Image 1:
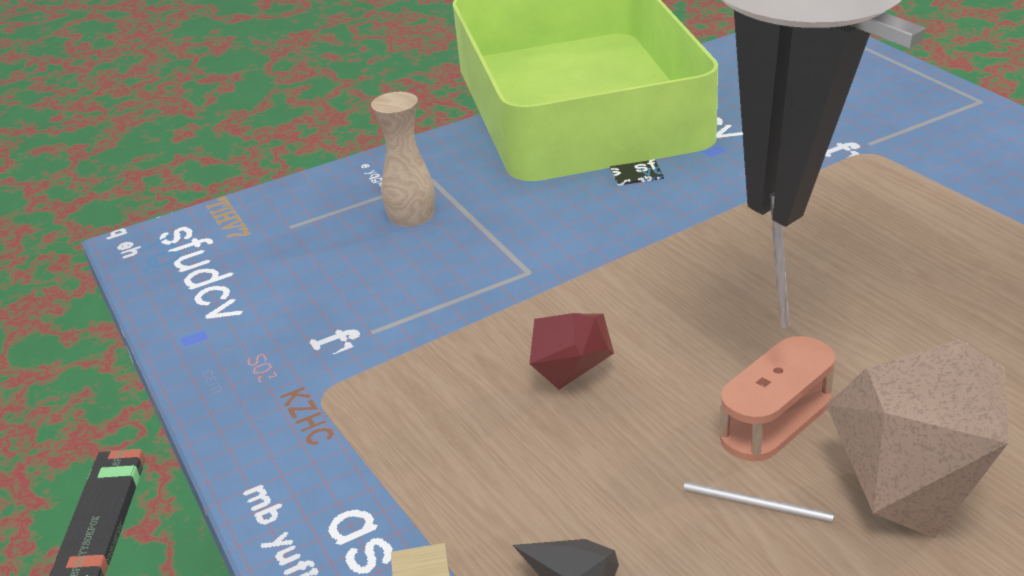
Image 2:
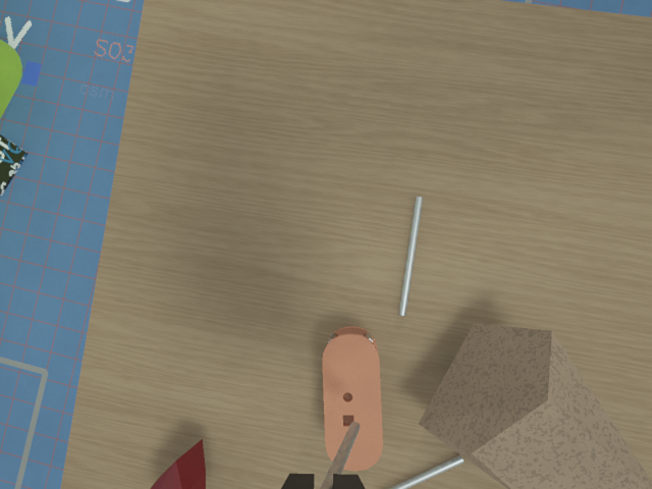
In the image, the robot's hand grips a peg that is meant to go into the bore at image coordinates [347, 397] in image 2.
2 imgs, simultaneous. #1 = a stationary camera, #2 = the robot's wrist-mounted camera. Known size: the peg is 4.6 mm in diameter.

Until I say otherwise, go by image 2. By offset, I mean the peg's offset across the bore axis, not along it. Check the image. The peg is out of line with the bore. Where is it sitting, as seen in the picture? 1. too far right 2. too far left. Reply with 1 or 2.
1
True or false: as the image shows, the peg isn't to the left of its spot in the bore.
True
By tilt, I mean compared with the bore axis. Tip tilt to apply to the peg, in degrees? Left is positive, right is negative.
+8°
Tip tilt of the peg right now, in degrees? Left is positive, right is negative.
-8°
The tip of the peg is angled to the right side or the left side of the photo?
It is angled to the right side.
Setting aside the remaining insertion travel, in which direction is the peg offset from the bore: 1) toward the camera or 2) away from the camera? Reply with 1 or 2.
2
